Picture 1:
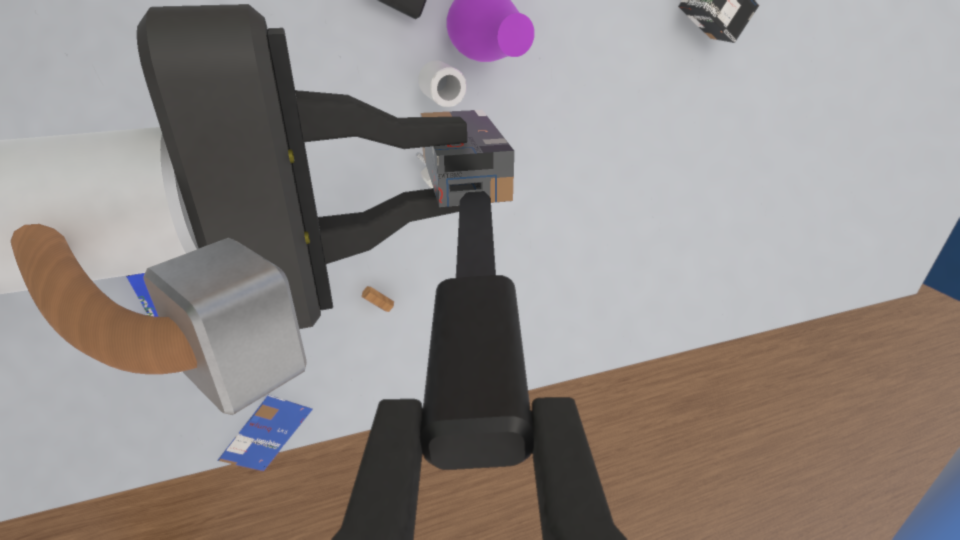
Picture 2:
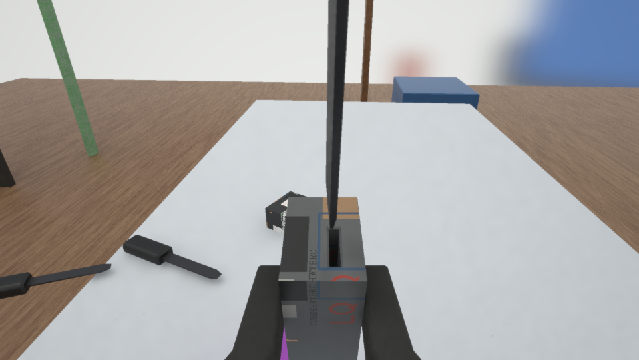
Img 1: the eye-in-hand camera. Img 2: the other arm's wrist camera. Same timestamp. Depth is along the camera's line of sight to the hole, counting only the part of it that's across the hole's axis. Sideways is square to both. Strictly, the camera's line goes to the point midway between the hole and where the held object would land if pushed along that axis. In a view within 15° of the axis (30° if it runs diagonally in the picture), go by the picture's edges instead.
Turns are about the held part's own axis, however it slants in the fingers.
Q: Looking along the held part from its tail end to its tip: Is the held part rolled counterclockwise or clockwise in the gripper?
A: counterclockwise
